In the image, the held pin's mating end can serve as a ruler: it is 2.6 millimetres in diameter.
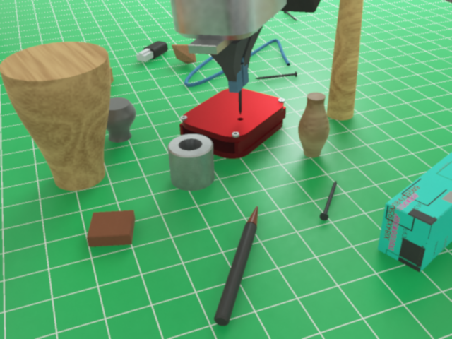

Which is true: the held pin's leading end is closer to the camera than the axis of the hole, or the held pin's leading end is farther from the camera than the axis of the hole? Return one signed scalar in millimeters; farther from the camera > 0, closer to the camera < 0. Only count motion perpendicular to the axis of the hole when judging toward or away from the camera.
0.0
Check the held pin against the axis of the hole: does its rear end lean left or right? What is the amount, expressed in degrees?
0°
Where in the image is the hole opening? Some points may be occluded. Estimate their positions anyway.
(240, 119)
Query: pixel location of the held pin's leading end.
(240, 114)
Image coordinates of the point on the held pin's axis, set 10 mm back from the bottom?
(240, 103)
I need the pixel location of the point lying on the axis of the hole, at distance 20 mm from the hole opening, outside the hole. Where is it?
(240, 96)
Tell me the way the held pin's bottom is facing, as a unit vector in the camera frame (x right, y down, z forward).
[0.03, 0.84, 0.55]
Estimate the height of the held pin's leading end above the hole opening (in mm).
3.8
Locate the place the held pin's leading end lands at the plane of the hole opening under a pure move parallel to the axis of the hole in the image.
(240, 119)
